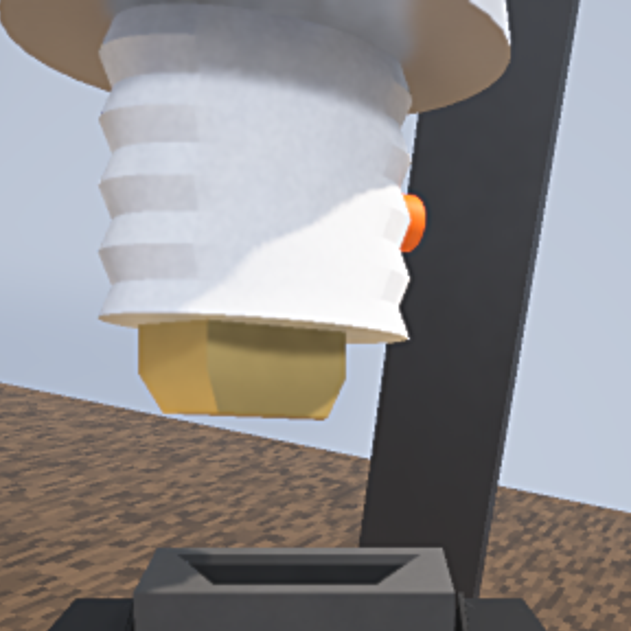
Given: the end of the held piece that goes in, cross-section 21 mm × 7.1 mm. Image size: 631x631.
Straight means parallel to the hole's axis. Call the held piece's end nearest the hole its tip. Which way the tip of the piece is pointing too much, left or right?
It points too much to the left.
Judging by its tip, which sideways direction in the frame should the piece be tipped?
Right
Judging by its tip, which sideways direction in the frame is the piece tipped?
Left
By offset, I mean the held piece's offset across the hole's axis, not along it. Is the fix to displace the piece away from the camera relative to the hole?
Yes
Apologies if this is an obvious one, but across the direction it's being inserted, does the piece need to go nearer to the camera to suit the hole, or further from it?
further
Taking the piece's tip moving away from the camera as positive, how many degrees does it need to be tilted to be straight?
13°
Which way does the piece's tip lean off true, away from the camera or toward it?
Toward
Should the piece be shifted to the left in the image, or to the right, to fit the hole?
It should be shifted to the right.
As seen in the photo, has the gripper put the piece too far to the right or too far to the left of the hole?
It has put it too far to the left.
